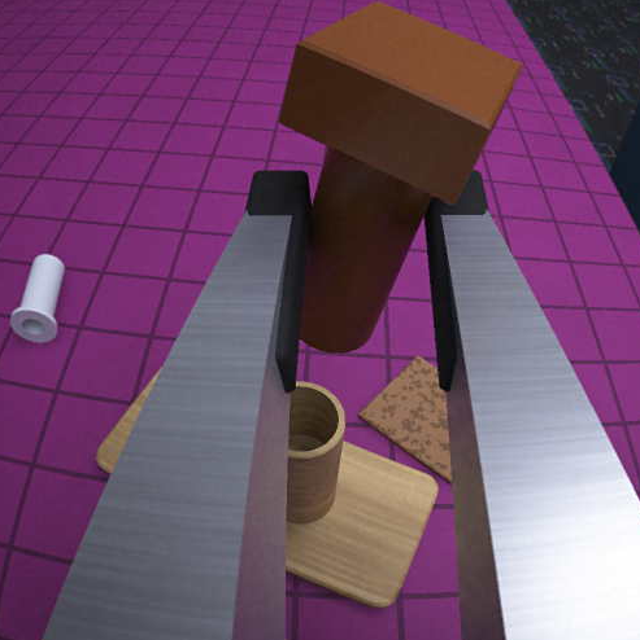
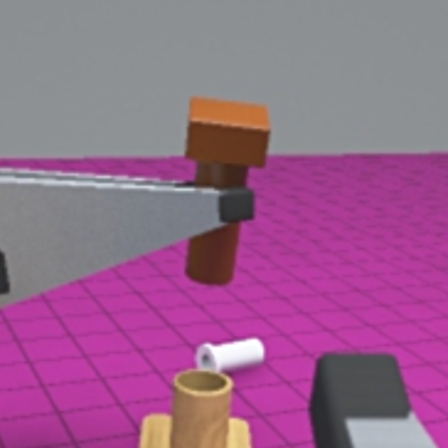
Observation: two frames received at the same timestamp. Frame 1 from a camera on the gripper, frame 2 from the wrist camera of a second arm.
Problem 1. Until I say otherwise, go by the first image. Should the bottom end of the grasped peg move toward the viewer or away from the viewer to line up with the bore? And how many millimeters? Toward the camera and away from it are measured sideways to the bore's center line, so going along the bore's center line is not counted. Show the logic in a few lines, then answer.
The first image: bottom at (330, 316), bore at (300, 417)
The second image: bottom at (209, 274), bore at (202, 381)
Let g be the gap along the axis, d the offset away from the first image's camera, and s the offset to the right in the first image
s ≈ 5.1 mm
In the first image it looks 18.8 mm out along the axis: 0.5 g + 0.87 d - 0.03 s = 18.8
In the second image it looks 36.0 mm out along the axis: 0.91 g + 0.17 d - 0.38 s = 36.0
Solving: g = 42.1 mm, d = -2.4 mm
Final answer: 2.4 mm away
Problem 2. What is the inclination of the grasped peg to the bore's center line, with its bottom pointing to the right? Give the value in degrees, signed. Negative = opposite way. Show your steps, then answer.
Bottom at (330, 316)
50 mm back along its center line: (415, 73)
If it were straight, that would be at (358, 62)
The difference has a component of 58.5 px to the right
At about 7.7 px/mm, that's 58.5 / 7.7 = 7.6 mm
Its back end leans asin(7.6 / 50) = 9° that way, so its bottom points to the left
Final answer: -9
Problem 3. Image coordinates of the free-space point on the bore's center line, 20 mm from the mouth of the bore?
(301, 372)
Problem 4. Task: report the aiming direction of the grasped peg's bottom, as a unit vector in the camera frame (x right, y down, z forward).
[-0.31, 0.73, 0.61]
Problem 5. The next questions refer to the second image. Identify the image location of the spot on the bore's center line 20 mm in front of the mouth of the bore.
(205, 330)
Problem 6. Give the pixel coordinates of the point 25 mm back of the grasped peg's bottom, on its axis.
(218, 203)
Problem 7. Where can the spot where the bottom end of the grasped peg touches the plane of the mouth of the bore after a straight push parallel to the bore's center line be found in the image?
(202, 387)
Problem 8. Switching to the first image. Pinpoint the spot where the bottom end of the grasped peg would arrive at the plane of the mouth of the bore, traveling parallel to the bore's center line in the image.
(321, 427)
